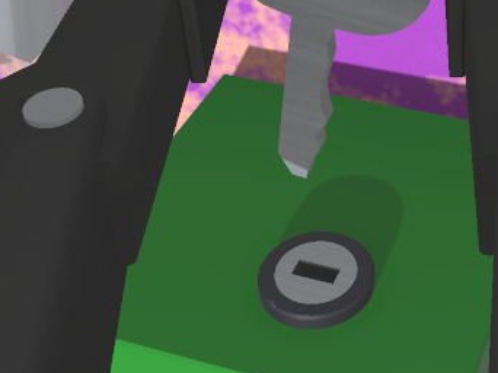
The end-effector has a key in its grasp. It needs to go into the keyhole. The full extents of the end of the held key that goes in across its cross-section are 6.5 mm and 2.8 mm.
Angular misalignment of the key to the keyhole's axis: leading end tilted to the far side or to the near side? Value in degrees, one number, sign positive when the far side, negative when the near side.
4
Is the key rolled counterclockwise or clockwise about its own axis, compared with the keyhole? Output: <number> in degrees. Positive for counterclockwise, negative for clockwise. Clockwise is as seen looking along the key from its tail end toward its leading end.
3
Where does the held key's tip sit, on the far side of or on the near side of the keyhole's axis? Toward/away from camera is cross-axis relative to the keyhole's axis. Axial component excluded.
near side
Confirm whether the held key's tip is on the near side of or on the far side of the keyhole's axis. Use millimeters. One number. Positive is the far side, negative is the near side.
-6.3
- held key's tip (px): (302, 169)
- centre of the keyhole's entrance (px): (316, 271)
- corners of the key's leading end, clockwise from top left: (299, 160), (313, 164), (306, 178), (292, 174)
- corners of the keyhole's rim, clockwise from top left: (299, 259), (340, 269), (333, 284), (291, 274)
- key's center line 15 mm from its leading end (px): (313, 83)
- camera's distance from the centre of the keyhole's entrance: 16.5 cm
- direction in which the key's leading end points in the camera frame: [-0.16, 0.81, 0.57]
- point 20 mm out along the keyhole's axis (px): (306, 171)
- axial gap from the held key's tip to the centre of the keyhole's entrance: 26.1 mm
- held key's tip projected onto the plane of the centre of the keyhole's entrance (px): (316, 304)
